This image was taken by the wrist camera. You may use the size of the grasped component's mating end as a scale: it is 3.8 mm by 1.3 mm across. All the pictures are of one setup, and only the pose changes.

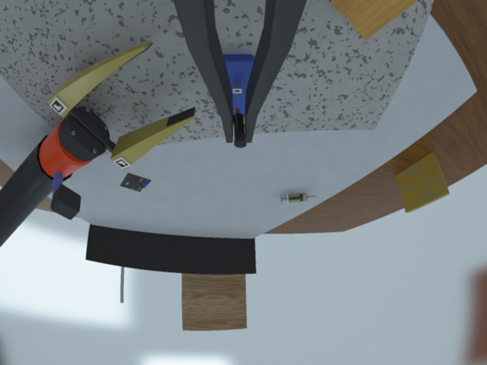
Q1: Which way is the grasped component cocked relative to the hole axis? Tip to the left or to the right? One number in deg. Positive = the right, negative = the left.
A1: -2

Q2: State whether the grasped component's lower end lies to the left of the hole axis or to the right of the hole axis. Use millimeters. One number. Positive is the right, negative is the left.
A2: 0.2

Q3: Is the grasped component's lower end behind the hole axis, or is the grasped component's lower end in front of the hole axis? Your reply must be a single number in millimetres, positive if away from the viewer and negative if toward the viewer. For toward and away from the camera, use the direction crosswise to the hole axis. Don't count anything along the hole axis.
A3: -1.8

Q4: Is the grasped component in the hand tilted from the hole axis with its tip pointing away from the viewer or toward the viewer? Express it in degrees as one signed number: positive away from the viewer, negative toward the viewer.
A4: 7

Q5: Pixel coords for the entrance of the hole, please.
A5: [237, 91]

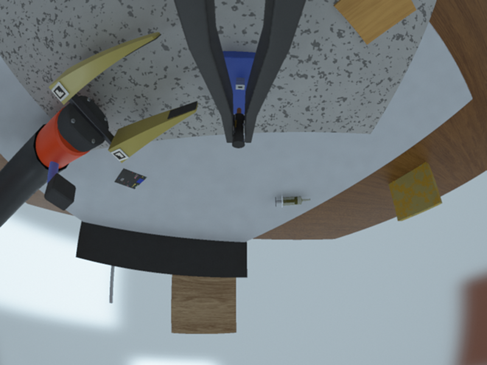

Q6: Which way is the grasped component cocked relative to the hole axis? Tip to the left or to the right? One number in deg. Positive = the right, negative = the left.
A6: 0

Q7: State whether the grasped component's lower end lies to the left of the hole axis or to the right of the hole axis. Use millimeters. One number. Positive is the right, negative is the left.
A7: -0.7

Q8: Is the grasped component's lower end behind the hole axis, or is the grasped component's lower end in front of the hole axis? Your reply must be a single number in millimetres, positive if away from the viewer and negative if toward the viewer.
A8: -0.8

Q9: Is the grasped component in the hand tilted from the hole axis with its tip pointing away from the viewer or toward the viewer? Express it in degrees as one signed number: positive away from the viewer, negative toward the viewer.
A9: 5

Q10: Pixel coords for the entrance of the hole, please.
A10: [240, 87]

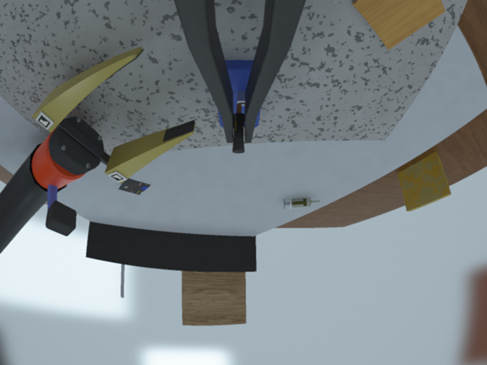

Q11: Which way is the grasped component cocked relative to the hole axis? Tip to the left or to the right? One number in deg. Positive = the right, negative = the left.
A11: 1

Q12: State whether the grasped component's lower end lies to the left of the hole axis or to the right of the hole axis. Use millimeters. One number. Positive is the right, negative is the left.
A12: -2.5

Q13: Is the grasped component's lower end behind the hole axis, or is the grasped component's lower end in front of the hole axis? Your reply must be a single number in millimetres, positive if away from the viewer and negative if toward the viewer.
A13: -1.6

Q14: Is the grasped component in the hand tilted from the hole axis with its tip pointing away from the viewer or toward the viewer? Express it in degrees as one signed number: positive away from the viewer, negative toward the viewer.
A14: -11

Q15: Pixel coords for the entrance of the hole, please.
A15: [242, 103]
